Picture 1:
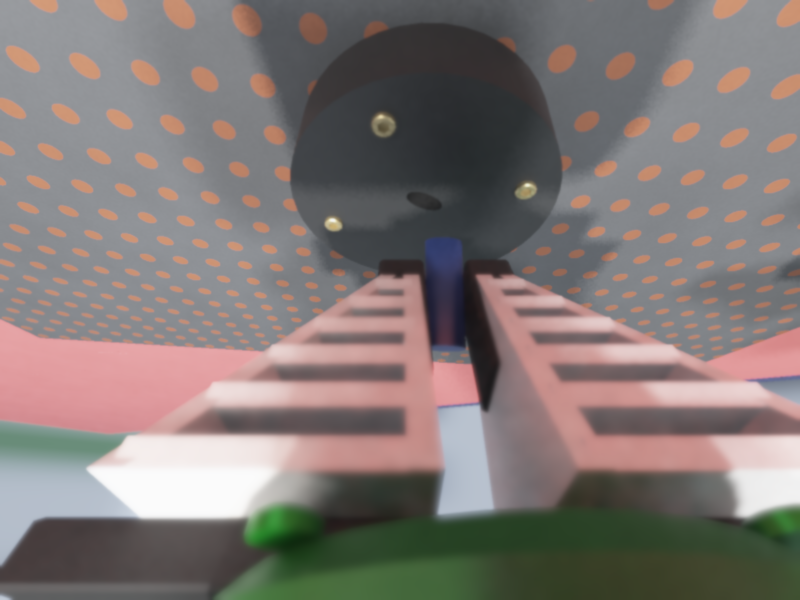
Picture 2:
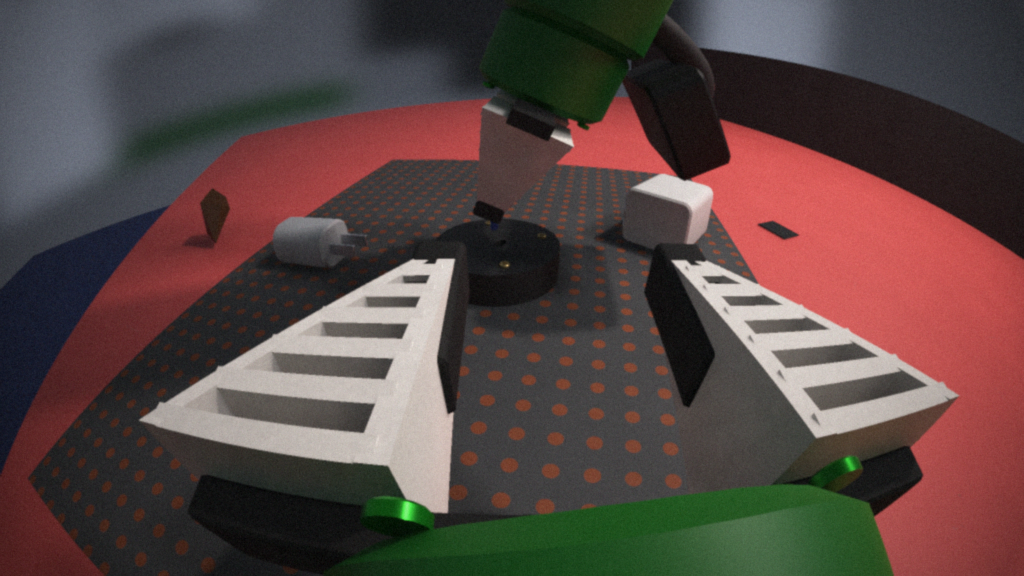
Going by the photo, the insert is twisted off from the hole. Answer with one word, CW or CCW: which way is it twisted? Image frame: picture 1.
CCW
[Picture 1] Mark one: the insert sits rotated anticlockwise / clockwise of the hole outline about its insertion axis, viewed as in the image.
anticlockwise
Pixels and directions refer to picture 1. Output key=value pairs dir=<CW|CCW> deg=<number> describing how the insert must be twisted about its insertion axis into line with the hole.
dir=CW deg=26
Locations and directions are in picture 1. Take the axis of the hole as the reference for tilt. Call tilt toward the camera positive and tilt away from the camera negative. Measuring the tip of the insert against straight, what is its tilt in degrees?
+2°
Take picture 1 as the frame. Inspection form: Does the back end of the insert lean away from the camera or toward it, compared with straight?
The back end leans 2° away from the camera.
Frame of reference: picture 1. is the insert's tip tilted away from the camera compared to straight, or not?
no
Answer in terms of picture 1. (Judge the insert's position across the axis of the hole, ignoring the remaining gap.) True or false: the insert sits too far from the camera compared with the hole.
True
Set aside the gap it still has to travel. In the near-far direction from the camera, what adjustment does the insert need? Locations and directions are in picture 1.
Move it nearer the camera.
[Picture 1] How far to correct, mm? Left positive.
4 mm
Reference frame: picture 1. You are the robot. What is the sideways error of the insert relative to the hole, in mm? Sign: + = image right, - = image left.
+4 mm
